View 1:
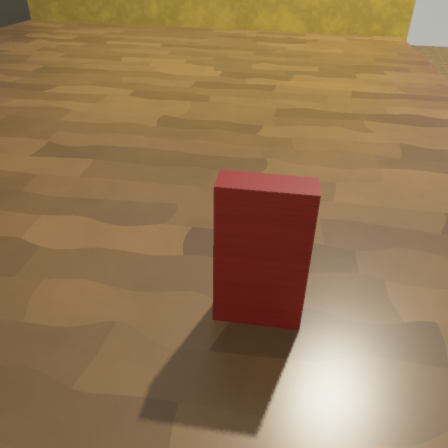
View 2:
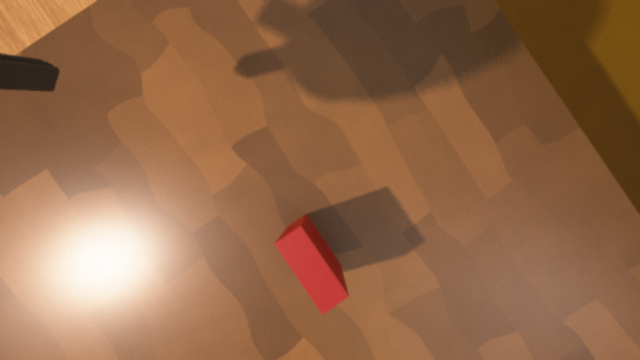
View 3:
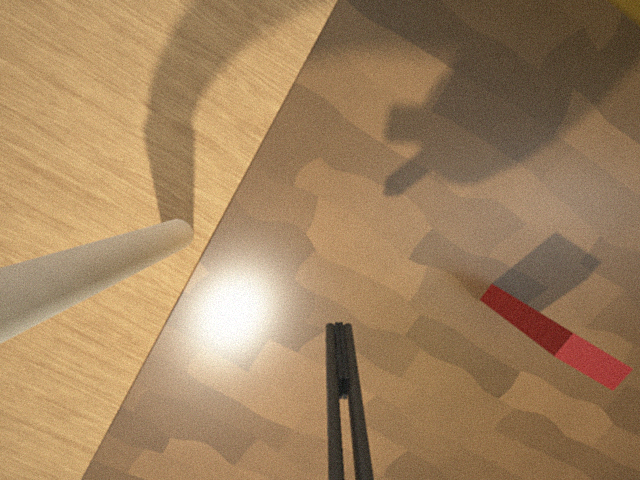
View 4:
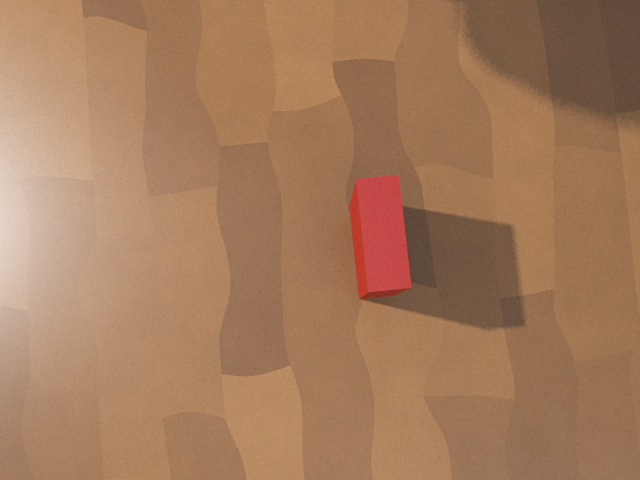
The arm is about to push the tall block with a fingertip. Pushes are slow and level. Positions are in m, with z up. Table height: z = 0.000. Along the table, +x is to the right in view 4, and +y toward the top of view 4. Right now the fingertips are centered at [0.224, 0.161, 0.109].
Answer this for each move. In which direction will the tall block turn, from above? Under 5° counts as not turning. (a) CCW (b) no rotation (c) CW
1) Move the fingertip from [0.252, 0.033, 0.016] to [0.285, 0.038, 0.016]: c
